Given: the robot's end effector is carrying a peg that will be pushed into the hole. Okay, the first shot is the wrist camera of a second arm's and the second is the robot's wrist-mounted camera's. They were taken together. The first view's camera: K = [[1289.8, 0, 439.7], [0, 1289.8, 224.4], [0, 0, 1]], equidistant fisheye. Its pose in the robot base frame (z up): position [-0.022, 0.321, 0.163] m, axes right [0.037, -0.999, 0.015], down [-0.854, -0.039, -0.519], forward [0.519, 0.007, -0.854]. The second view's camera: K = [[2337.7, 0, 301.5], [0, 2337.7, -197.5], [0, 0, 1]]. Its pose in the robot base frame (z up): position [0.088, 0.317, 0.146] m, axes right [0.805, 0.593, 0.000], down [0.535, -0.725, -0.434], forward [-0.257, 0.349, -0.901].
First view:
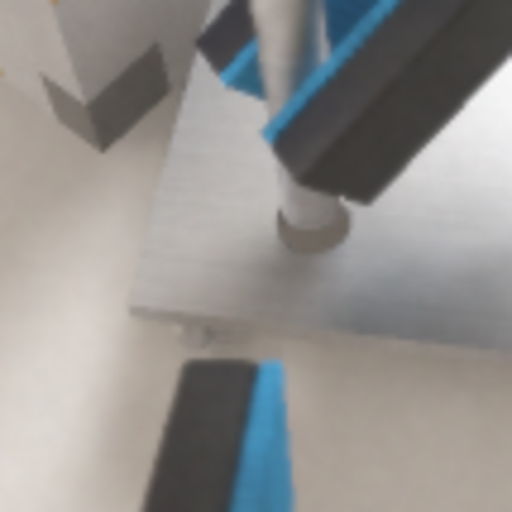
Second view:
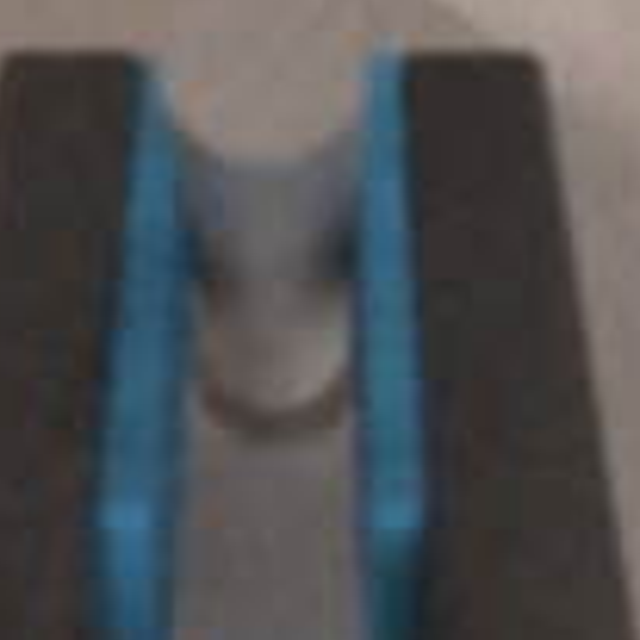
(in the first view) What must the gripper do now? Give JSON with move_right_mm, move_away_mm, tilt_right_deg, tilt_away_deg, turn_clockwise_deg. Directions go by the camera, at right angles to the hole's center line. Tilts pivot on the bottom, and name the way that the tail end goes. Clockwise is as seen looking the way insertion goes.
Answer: {"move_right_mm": 0.1, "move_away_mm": 0.0, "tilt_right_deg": 0, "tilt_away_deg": 0, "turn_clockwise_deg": 0}
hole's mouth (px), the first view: [313, 221]
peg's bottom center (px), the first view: [310, 205]
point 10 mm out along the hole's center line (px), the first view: [308, 181]
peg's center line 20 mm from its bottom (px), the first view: [300, 117]
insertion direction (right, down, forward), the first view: [-0.01, 0.52, 0.85]
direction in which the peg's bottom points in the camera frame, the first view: [-0.02, 0.52, 0.85]
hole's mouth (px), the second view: [274, 355]
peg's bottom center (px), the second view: [275, 337]
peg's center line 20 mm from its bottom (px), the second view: [271, 244]
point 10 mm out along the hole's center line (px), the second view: [272, 313]
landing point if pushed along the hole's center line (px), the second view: [276, 353]
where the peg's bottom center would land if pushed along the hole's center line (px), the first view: [312, 221]

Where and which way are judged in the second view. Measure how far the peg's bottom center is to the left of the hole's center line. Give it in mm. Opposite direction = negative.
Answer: -0.1
